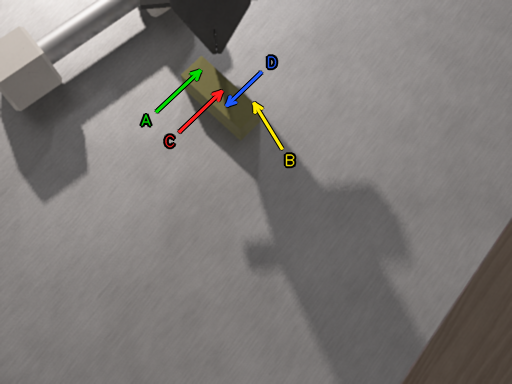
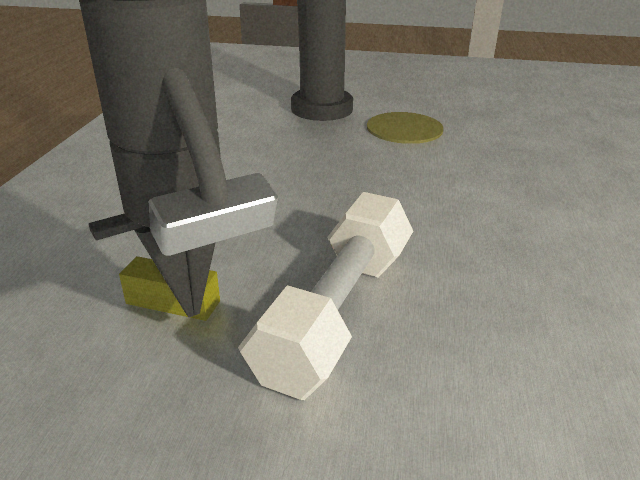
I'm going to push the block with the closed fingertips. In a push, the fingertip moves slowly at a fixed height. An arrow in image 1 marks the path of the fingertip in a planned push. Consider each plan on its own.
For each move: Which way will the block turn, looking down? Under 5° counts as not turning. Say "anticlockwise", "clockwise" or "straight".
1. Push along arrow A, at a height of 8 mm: clockwise
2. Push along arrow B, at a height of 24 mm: anticlockwise
